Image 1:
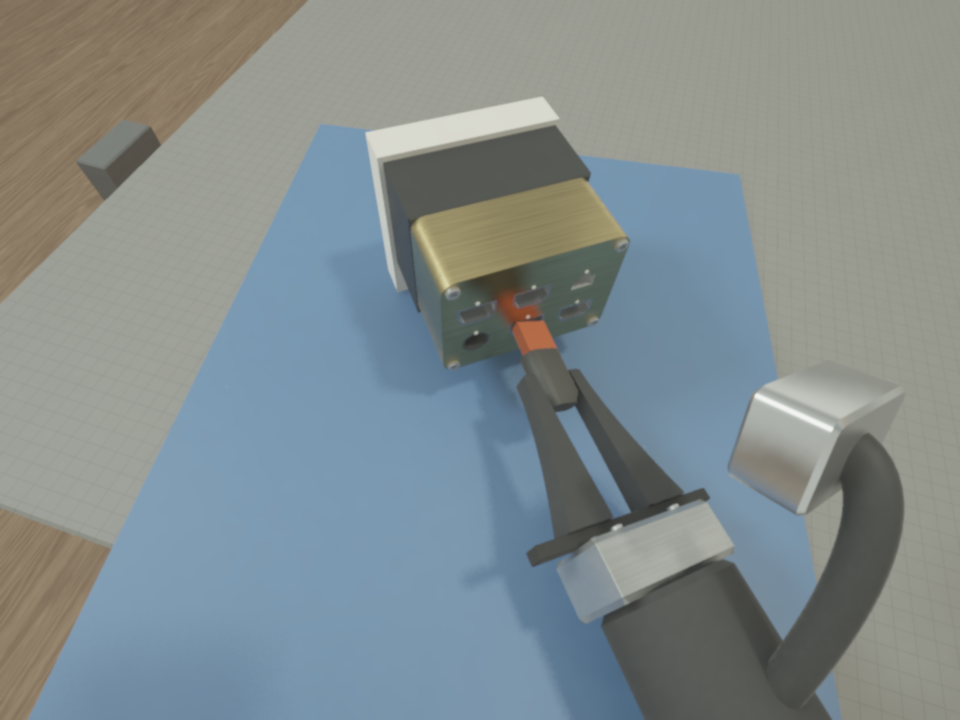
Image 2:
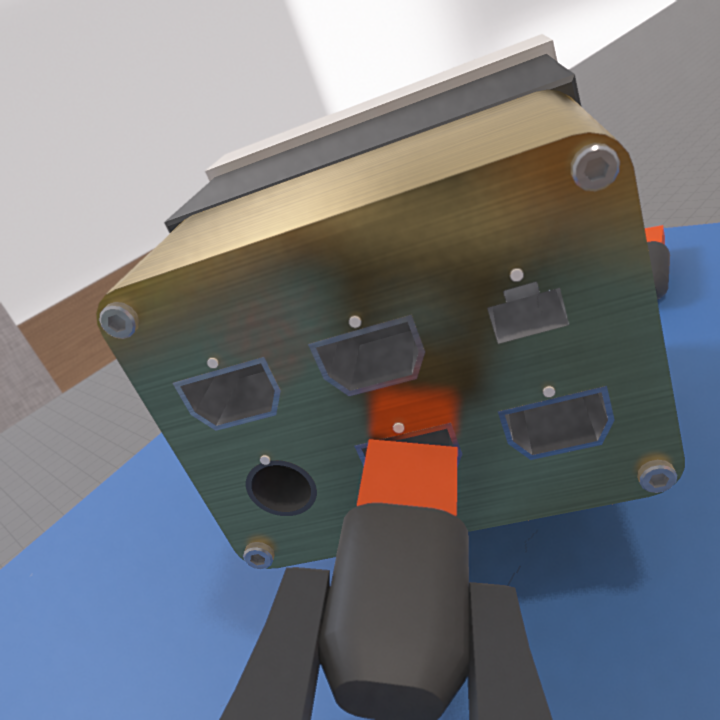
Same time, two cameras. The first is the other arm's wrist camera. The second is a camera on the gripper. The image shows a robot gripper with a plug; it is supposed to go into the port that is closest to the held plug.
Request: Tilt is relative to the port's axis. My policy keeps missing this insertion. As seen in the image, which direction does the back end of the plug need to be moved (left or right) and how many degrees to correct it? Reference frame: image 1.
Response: Right, 3 degrees
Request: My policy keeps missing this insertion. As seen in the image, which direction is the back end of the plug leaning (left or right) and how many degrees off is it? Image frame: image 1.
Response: Left, 3 degrees
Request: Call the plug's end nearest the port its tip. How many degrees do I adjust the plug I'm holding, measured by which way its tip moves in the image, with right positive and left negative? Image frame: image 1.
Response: -3°
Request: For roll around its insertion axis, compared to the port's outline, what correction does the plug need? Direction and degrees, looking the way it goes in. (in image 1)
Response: Counterclockwise 21°
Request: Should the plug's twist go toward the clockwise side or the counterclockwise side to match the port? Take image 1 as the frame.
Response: counterclockwise
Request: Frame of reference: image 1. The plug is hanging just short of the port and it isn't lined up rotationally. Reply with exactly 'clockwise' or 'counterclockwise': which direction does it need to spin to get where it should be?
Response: counterclockwise
